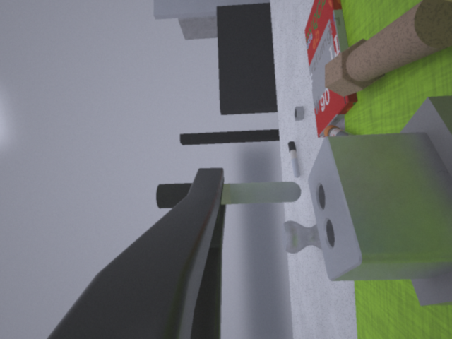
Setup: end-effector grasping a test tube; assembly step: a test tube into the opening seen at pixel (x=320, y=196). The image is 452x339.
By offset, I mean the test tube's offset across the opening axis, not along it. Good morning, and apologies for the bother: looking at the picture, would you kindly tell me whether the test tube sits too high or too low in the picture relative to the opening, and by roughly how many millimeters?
Too high, by 2.4 mm
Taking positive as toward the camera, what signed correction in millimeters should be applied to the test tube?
+4.5 mm
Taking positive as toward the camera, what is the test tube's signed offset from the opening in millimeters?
-4.5 mm
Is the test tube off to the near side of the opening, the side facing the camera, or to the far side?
far
